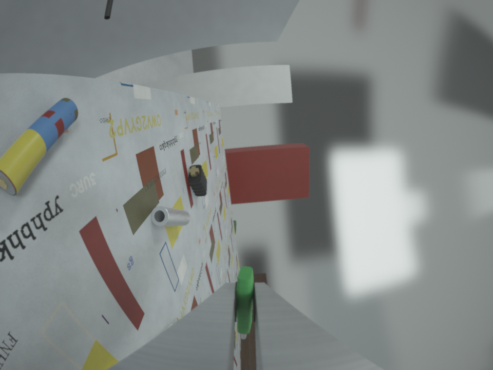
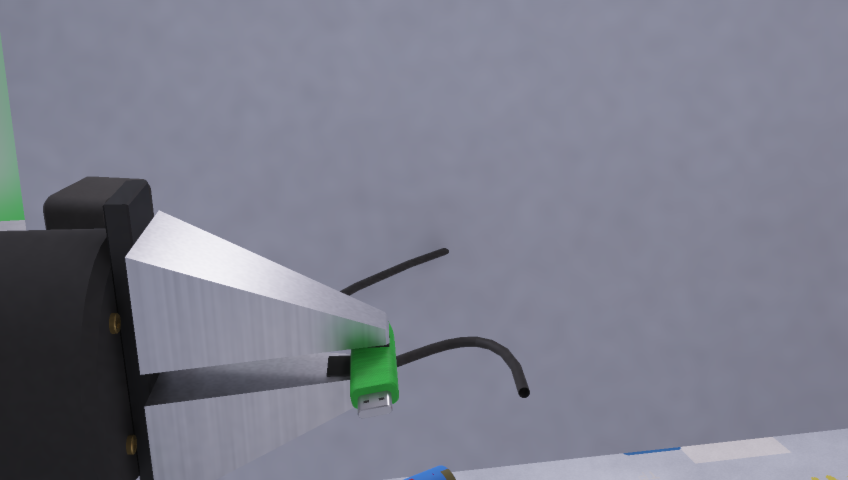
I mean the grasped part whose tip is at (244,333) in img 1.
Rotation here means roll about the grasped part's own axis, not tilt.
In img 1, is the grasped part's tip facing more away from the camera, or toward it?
away

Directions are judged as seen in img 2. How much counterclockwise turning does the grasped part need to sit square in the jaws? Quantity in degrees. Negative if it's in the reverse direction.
-9

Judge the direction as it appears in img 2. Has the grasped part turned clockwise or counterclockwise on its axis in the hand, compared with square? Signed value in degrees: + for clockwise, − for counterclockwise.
-9
